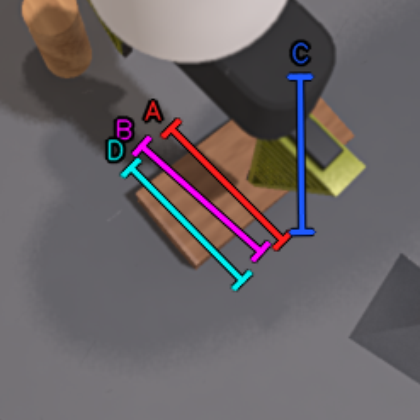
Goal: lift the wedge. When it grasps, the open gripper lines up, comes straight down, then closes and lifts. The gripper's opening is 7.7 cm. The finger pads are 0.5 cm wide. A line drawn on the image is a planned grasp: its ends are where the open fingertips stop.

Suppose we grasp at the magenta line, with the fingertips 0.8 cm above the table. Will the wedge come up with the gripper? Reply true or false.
true
